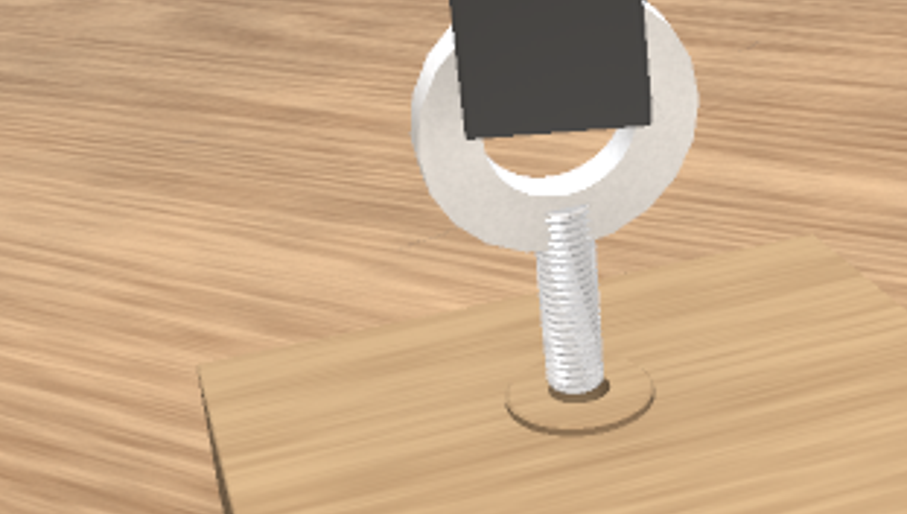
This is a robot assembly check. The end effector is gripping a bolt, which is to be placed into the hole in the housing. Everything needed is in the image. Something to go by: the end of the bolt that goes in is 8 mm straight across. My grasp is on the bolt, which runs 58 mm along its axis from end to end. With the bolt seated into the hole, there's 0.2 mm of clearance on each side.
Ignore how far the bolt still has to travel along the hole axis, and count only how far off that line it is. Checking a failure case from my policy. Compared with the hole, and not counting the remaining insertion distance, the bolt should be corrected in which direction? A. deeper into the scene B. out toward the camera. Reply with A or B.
B
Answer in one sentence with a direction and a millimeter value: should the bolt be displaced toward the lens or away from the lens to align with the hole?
It should be displaced 1 mm toward the lens.
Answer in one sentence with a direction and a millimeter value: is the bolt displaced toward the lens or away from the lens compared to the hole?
It is displaced 1 mm away from the lens.
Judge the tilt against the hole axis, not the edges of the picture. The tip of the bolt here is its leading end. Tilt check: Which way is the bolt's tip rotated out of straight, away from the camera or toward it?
The tip is rotated 9.1° away from the camera.
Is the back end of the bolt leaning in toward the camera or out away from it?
toward
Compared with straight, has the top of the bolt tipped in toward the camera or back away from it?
It has tipped 9.1 degrees in toward the camera.
